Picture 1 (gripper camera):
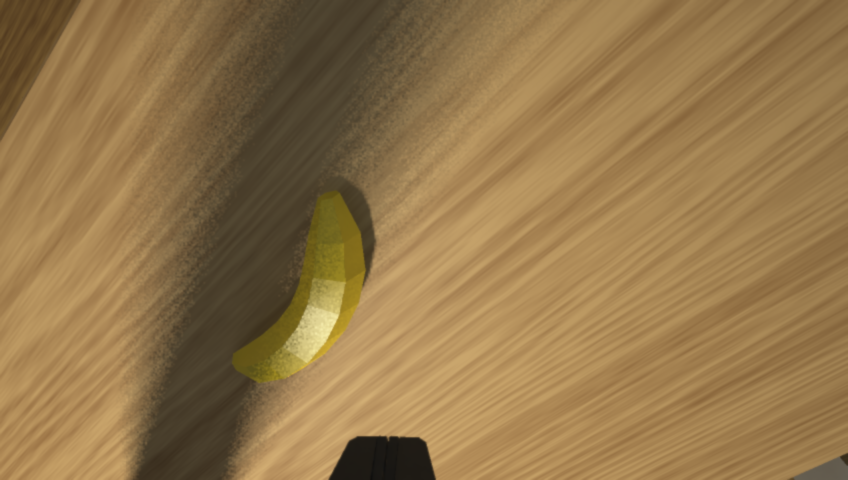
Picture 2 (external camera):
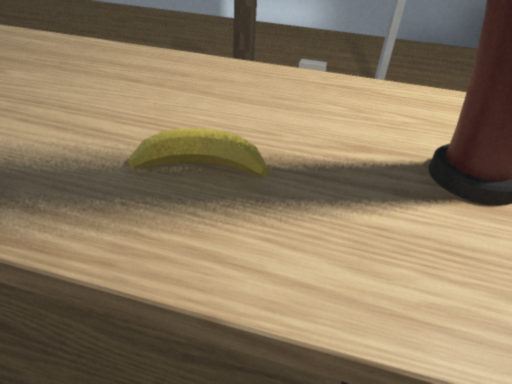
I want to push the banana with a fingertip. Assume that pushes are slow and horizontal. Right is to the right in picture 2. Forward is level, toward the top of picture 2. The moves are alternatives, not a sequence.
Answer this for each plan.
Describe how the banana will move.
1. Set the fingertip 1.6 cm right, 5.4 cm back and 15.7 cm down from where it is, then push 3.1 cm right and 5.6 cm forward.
It slides, and turns clockwise by about 20° (seen from above).
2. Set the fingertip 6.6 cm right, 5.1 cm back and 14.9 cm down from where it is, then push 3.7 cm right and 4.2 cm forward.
It slides, and turns clockwise by about 20° (seen from above).
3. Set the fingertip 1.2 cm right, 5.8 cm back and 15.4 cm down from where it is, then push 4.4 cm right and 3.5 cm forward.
It slides, and turns clockwise by about 10° (seen from above).
